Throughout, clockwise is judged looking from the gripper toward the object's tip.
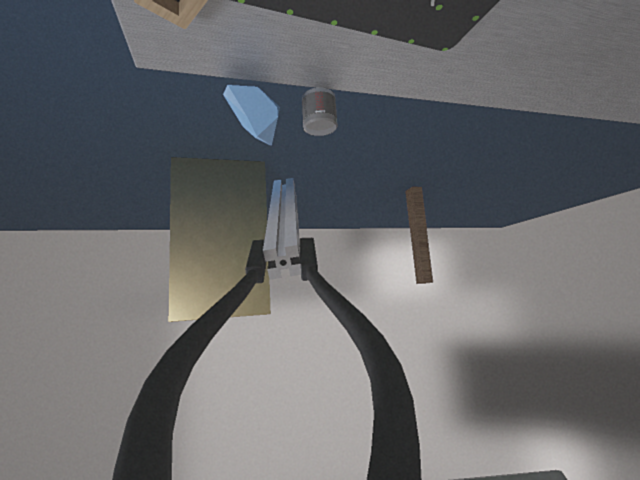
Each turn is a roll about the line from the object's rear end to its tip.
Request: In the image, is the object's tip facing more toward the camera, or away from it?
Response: Away
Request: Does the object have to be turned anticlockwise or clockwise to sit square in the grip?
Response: Clockwise
